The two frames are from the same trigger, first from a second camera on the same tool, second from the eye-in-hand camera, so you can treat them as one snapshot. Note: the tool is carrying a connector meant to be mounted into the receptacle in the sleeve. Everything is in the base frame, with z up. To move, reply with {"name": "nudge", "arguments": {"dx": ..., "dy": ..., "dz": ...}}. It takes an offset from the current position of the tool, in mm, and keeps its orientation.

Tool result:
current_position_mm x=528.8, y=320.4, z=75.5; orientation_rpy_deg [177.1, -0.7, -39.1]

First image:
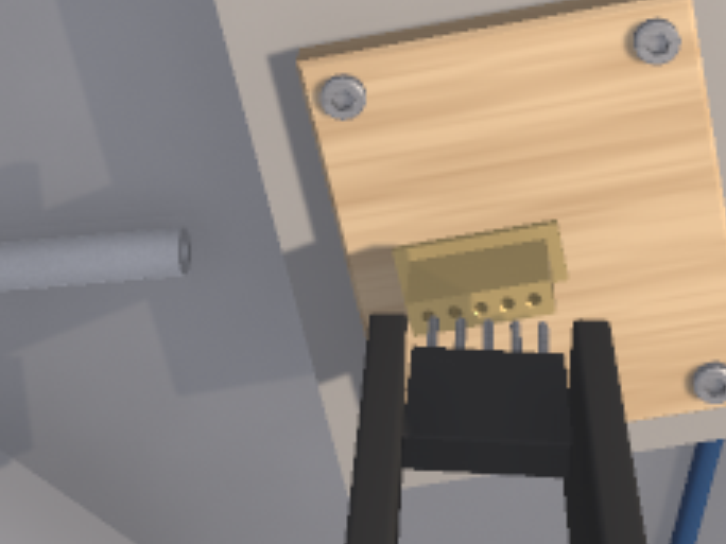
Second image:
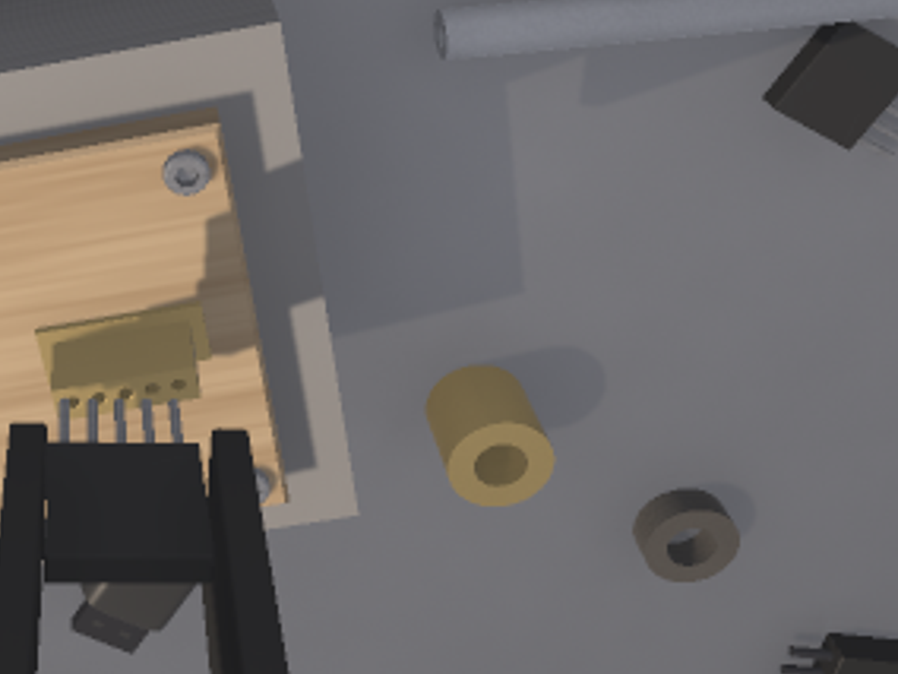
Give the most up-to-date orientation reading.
[177.1, -0.7, -39.1]

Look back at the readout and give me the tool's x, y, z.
x=528.8, y=320.4, z=75.5

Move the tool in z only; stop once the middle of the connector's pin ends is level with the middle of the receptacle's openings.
{"name": "nudge", "arguments": {"dx": 0.0, "dy": 0.0, "dz": -2.2}}
